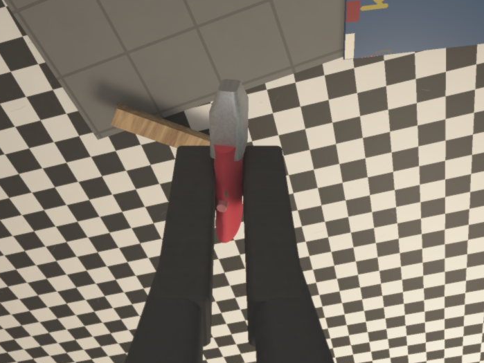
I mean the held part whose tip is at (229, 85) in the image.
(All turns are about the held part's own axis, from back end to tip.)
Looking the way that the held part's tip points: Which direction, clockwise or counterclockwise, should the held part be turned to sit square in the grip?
clockwise
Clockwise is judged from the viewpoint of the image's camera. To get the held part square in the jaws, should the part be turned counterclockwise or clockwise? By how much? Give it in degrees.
counterclockwise, 11 degrees
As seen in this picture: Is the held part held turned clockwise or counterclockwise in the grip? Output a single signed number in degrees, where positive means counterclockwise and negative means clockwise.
-11
